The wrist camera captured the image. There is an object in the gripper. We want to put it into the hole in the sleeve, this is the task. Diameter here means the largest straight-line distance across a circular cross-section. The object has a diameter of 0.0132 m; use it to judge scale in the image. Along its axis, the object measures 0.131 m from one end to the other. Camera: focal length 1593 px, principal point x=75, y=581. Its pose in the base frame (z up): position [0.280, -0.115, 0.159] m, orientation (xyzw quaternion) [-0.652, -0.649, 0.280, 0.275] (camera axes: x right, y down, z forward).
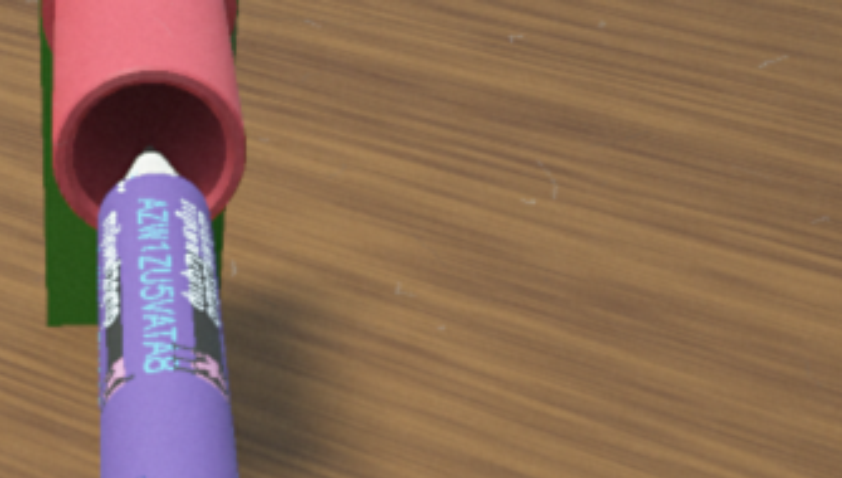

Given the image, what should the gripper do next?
Move the object 3 mm away from the viewer. Then guide it straight in.
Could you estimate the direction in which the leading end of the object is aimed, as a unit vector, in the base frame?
[-1.00, 0.01, 0.00]
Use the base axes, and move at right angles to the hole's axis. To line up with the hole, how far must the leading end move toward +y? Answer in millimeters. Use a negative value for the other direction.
0
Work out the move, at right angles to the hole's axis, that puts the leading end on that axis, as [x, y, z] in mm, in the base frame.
[0.0, 0.2, -3.0]
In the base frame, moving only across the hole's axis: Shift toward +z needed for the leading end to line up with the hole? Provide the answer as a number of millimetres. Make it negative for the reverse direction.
-3
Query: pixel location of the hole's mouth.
x=149, y=159
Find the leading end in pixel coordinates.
x=149, y=150
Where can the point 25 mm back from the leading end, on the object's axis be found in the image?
x=156, y=260
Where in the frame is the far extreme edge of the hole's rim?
x=154, y=226
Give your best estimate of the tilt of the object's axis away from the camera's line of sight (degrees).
29 degrees
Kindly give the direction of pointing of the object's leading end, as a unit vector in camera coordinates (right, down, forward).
[0.00, -0.69, 0.72]
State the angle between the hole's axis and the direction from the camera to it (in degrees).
29 degrees
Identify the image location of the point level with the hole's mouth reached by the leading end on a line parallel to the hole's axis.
x=148, y=137
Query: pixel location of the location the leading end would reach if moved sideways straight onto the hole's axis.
x=150, y=172
